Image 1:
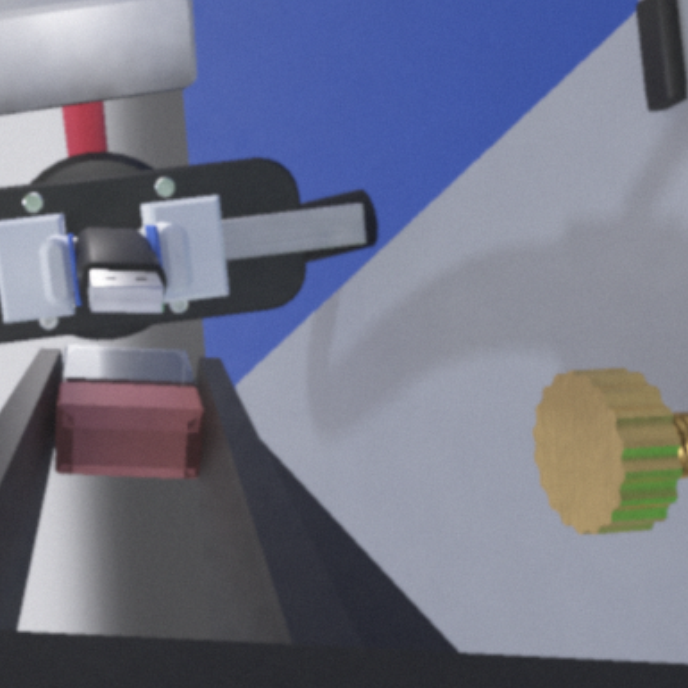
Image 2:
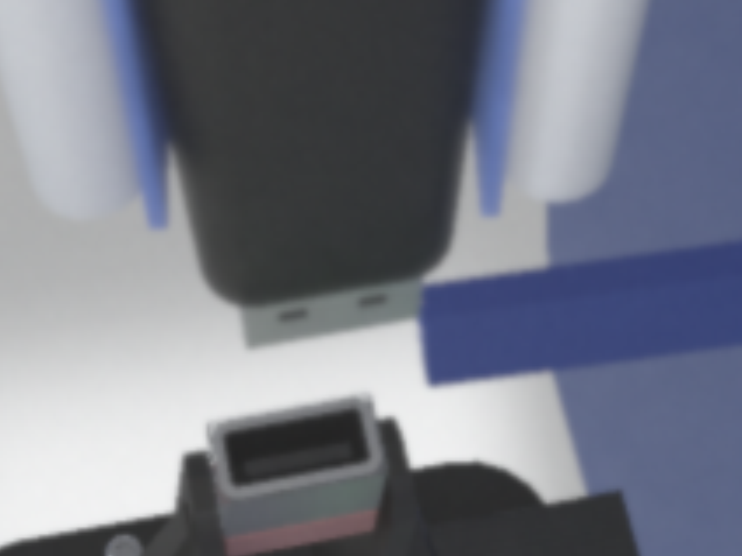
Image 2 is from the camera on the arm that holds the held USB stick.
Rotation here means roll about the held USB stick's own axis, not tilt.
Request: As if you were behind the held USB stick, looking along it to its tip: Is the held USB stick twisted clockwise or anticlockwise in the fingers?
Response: anticlockwise
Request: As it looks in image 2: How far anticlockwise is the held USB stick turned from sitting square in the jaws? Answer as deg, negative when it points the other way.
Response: 9
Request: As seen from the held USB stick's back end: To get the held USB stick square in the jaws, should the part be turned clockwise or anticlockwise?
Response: clockwise
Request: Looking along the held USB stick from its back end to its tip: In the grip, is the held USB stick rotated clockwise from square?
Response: no
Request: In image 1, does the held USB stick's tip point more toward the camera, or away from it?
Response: toward
